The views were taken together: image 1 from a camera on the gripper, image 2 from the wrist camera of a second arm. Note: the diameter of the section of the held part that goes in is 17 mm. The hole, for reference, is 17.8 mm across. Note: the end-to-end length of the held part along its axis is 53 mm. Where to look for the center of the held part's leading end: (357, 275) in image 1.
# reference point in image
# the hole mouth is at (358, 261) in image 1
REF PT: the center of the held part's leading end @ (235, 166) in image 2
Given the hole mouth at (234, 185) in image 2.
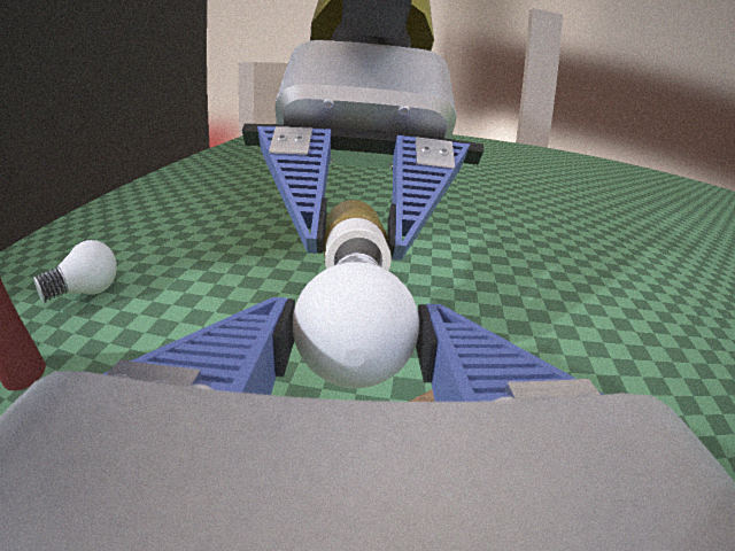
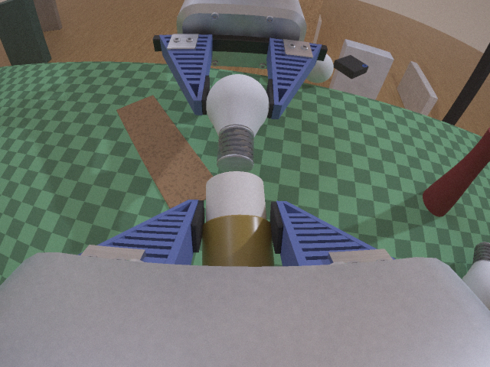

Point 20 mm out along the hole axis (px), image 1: (361, 280)
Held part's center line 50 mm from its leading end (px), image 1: (354, 351)
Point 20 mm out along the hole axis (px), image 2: (233, 145)
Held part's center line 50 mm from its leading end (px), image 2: (238, 88)
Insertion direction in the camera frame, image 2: [0.05, 0.89, -0.45]
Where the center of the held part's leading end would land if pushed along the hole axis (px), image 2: (236, 186)
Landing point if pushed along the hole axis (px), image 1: (356, 265)
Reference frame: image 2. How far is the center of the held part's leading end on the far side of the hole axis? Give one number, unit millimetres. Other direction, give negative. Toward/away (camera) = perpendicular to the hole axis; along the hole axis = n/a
1.9
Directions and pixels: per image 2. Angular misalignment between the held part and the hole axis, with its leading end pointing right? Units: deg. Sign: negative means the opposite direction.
-3.9
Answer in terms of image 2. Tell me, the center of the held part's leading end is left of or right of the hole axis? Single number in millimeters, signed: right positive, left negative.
0.5
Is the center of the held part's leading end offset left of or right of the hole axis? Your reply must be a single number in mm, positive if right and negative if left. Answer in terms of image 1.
-1.0
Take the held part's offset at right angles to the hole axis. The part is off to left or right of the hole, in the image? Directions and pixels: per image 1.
Left
